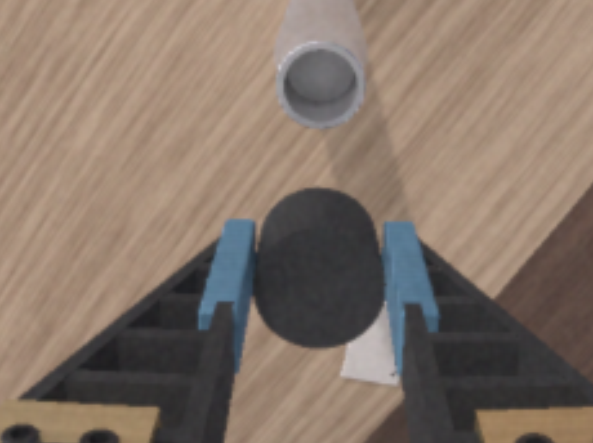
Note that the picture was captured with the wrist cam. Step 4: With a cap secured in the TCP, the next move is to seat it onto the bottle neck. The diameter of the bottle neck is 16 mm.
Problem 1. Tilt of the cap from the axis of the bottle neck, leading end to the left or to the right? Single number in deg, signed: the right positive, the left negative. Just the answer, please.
-1

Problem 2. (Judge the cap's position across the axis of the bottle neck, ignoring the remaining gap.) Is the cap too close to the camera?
No.

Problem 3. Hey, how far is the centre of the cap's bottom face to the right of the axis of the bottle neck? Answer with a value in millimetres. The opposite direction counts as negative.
0.0

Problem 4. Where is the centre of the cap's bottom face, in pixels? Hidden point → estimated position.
(318, 242)

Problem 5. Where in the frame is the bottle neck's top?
(320, 86)

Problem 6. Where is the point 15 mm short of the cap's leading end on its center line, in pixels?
(319, 276)

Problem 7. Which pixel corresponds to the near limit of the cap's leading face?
(318, 186)

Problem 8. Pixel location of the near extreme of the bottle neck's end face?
(321, 41)

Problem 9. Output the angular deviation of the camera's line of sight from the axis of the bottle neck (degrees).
11

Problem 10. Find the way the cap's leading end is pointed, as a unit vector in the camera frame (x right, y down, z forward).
[-0.01, -0.31, 0.95]

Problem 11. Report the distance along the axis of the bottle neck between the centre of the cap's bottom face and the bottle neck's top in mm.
Unclear from nearly end-on: roughly 0 to 14 mm. A look from the side would settle it.

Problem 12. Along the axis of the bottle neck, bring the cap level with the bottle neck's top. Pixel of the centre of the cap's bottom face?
(318, 238)
